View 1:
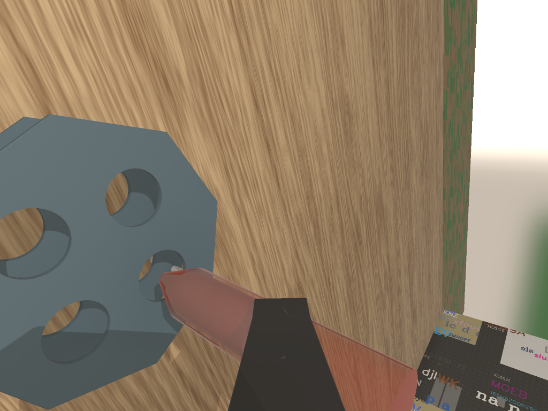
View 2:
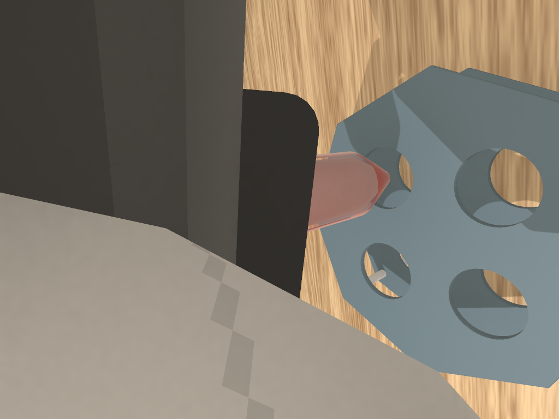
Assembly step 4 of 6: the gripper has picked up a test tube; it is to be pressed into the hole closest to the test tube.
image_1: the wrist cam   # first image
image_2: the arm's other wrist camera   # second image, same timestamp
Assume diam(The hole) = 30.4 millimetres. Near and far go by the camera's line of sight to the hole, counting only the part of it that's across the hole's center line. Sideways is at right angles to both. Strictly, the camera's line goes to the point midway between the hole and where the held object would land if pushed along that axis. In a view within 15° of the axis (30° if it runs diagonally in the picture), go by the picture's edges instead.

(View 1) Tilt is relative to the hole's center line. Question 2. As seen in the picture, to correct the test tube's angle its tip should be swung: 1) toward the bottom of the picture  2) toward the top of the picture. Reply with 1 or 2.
1

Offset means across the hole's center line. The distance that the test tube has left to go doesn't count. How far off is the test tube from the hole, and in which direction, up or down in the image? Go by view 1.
1 mm down

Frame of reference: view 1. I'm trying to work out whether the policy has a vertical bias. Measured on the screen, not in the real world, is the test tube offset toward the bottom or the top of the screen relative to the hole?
Bottom

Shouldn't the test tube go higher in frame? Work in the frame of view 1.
Yes
